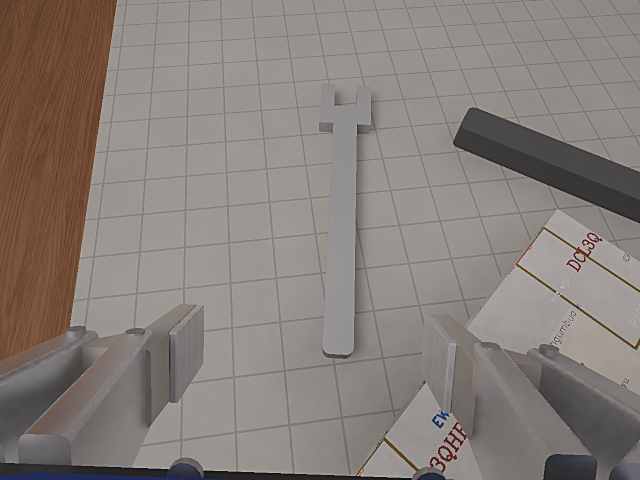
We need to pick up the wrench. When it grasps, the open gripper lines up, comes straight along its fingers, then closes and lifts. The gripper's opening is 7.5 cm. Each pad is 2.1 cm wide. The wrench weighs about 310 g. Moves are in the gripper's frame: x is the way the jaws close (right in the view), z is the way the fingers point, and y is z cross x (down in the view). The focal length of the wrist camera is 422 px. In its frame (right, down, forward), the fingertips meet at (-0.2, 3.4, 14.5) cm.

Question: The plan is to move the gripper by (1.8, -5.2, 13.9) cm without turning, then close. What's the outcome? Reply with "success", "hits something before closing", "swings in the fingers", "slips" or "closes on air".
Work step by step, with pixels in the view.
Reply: Open fingertips: (290, 184) and (404, 189)
Their height above the table: 1.4 cm
Way in: clear.
The fingers overlap it by 0.3 cm from their tips.
Width at the pads: 1.6 cm
Once gripped, the pads press on it head-on.
Weight: about 310 g
Center of mass: (342, 188)
The pads can hold that.
Answer: success

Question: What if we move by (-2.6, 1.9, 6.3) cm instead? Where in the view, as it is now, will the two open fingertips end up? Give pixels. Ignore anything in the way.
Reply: (186, 324) and (336, 330)

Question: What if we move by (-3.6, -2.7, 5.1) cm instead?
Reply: (157, 235) and (321, 242)

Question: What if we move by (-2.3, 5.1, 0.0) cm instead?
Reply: (138, 468) and (347, 476)

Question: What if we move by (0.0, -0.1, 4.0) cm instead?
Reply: (228, 299) and (400, 306)

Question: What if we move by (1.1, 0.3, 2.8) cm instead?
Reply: (250, 318) and (432, 326)

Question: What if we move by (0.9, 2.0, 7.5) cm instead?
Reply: (260, 321) and (402, 327)
